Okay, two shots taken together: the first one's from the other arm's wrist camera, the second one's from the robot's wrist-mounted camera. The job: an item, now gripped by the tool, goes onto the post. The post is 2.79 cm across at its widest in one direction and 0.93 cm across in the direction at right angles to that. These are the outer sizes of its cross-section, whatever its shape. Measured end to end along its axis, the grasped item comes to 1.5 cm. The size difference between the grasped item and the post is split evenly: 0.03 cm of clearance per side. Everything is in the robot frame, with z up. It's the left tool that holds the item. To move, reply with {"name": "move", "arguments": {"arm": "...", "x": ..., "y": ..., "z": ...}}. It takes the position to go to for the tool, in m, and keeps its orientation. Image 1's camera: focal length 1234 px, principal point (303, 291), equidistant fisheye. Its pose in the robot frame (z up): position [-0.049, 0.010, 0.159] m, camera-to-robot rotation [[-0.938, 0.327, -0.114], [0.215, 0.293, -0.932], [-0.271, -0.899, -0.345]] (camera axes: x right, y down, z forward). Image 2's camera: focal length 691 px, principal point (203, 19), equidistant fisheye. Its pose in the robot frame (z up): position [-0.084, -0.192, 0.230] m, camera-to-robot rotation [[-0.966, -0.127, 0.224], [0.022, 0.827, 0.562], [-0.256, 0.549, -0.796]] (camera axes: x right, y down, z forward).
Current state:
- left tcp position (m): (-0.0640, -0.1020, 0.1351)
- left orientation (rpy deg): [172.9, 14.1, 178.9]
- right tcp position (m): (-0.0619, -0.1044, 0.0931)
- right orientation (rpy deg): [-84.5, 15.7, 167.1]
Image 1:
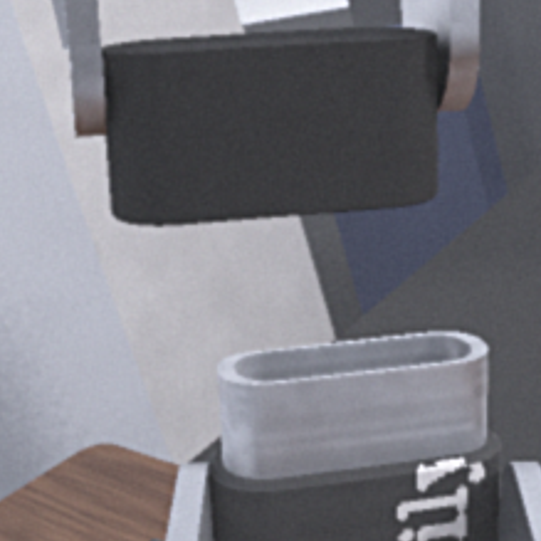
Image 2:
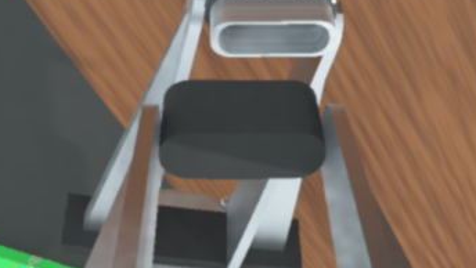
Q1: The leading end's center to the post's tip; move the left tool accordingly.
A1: {"name": "move", "arguments": {"arm": "left", "x": -0.0674, "y": -0.1049, "z": 0.1162}}
